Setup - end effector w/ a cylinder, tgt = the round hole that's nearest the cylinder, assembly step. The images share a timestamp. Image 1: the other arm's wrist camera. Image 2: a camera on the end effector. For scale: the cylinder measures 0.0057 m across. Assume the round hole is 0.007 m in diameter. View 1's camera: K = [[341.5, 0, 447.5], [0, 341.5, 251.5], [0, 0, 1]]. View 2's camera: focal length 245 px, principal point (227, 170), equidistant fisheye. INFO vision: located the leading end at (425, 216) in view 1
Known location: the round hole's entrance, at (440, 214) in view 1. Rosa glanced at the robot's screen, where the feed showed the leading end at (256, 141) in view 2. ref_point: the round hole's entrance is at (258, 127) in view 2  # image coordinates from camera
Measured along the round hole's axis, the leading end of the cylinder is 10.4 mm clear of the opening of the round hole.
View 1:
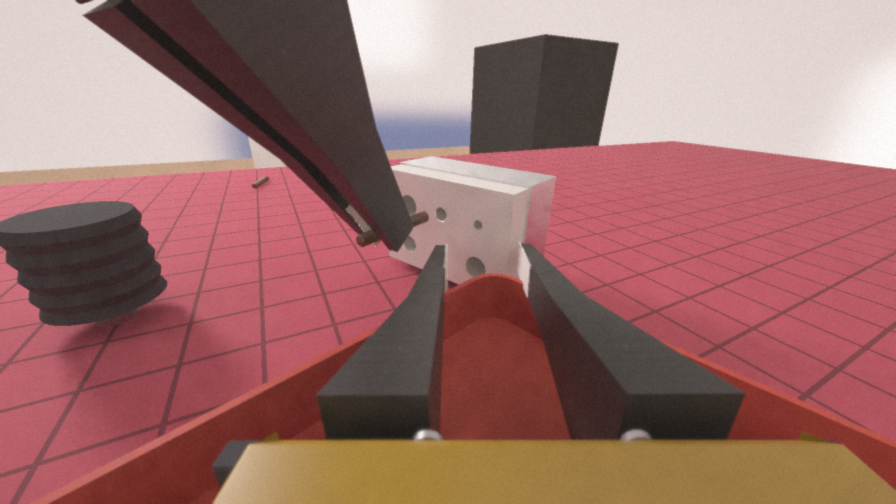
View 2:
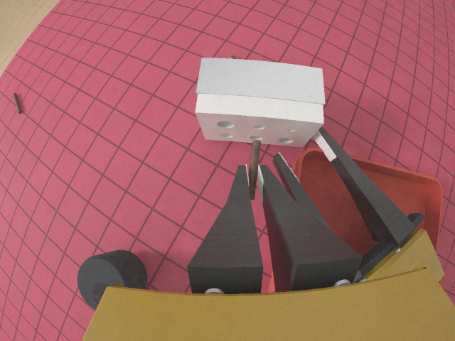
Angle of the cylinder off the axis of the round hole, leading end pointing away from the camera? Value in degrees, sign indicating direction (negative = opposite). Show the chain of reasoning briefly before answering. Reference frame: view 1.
If it were straight, the cylinder would be seen about 45° from end-on
It's seen about 49° from end-on
Its rear end leans 49 - 45 = 4° away from the camera, so its leading end points towards the camera
Answer: -4
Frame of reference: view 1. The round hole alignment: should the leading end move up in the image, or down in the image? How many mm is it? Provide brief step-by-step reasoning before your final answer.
Leading end at (425, 216), round hole at (440, 214)
Gap along the axis ≈ 10.4 mm
Pushed straight in, it lands at (439, 211)
Its miss has a component of 3.8 px up in the image
Scale that way ≈ 1.97 px/mm
Offset = 3.8 / 1.97 = 1.9 mm
Answer: Down, 1.9 mm
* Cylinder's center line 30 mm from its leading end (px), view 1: (376, 234)
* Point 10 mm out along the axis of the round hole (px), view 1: (427, 219)
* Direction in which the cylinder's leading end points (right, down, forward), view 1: [0.66, -0.34, 0.67]
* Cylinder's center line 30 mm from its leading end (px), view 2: (251, 186)
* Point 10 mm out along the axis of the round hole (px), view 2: (258, 141)
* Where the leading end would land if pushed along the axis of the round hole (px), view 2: (257, 126)
